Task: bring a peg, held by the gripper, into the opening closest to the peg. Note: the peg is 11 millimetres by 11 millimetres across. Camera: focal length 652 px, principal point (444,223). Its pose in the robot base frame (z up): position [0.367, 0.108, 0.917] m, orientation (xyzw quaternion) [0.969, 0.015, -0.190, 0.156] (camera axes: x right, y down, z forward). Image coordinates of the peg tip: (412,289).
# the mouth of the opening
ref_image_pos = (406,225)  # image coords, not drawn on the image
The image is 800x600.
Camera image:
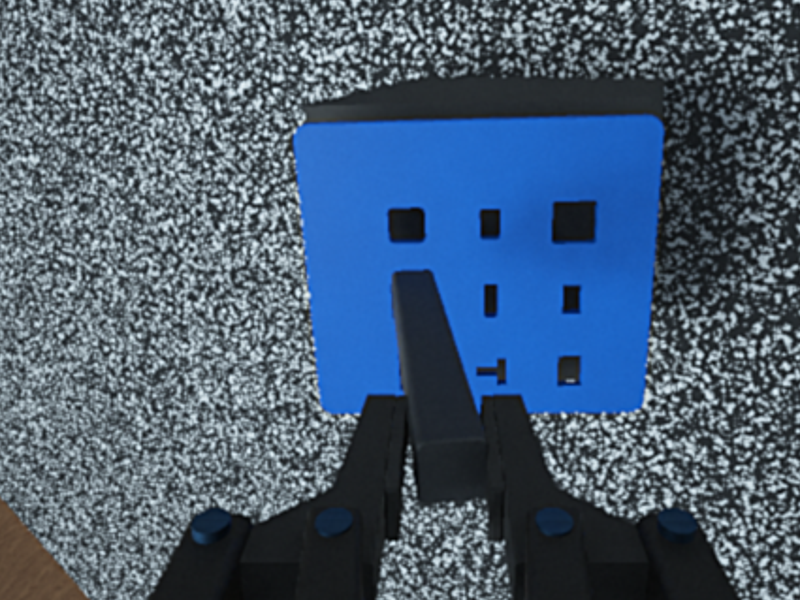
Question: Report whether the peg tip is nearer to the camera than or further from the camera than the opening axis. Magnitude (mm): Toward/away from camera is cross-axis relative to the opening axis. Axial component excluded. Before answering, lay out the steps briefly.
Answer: Tip at (412,289), opening at (406,225)
Gap along the axis ≈ 32.0 mm
Pushed straight in, it lands at (421,247)
Its miss has a component of 17.8 px further from the camera
Scale that way ≈ 3.06 px/mm
Offset = 17.8 / 3.06 = 5.8 mm
Final answer: 5.8 mm further
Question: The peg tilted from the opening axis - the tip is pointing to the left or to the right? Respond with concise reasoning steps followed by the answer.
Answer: Tip at (412,289)
50 mm back along its center line: (433,384)
If it were straight, that would be at (391,395)
The difference has a component of 37.9 px to the right
At about 5.28 px/mm, that's 37.9 / 5.28 = 7.2 mm
Its rear end leans asin(7.2 / 50) = 8° that way, so its tip points to the left
Final answer: Left
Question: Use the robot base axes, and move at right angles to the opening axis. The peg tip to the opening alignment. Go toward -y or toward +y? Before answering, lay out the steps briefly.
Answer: Move to the right ≈ -5.9 mm, along [0.91, -0.26, -0.33]
Move further from the camera ≈ -5.8 mm, along [-0.25, -0.96, 0.09]
y: -5.9 × -0.26 + -5.8 × -0.96 = 7.1 mm
Final answer: +y
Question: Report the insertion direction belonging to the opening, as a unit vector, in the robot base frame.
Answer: [-0.34, 0.00, -0.94]
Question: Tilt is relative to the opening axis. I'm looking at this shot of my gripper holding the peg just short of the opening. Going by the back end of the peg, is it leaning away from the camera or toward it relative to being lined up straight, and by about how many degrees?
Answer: Toward the camera, 5°
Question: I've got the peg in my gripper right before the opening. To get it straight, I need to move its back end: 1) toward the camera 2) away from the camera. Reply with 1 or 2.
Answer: 2
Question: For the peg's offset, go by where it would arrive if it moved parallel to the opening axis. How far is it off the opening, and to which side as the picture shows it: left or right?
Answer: 5.9 mm to the right
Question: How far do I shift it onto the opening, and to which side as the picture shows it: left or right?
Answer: 5.9 mm to the left
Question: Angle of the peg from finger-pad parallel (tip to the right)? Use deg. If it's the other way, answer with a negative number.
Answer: -7
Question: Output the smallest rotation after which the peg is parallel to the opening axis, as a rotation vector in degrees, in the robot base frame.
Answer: [2, -9, -1]
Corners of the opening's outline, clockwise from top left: (386,207), (424,207), (426,243), (388,243)
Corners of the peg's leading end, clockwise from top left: (391,270), (433,268), (433,307), (392,309)
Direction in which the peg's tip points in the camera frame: [-0.12, -0.26, 0.96]
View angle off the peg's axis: 21 degrees
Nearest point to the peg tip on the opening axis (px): (395,264)
